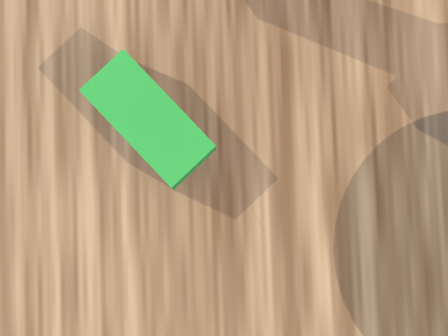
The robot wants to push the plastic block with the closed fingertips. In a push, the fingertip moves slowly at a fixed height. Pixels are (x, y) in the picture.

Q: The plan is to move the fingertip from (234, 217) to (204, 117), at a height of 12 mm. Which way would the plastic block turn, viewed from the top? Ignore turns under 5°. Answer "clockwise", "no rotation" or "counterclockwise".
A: counterclockwise
